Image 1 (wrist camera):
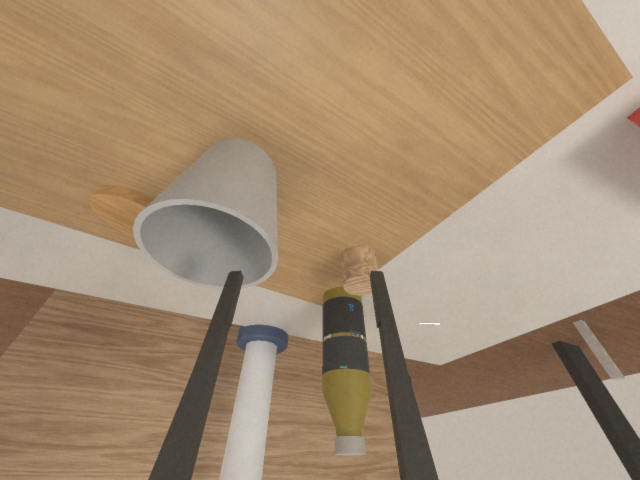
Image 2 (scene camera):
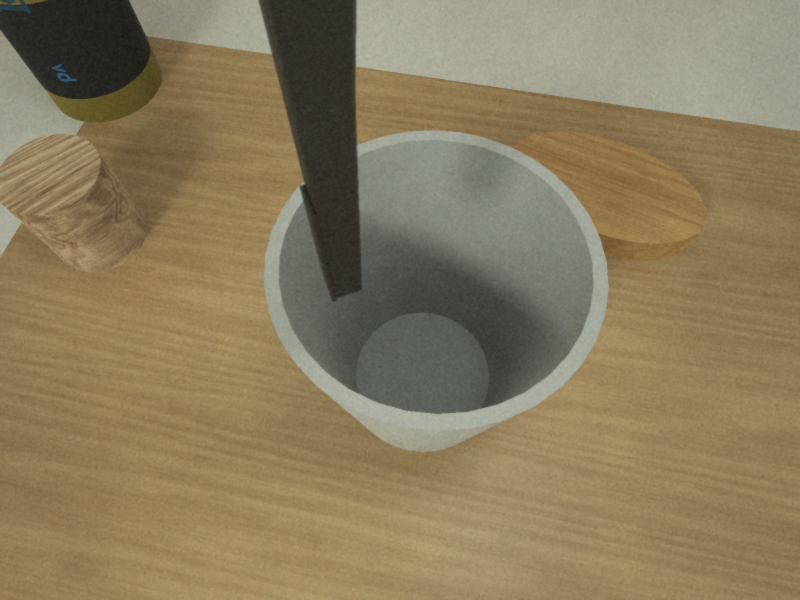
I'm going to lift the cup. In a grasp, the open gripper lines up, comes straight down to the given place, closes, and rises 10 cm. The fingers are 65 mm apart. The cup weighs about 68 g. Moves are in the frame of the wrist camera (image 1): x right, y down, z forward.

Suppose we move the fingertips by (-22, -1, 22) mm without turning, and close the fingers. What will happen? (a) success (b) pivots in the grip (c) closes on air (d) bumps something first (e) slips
c

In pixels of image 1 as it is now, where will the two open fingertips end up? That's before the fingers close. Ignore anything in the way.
(216, 267) and (325, 267)

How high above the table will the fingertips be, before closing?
97 mm
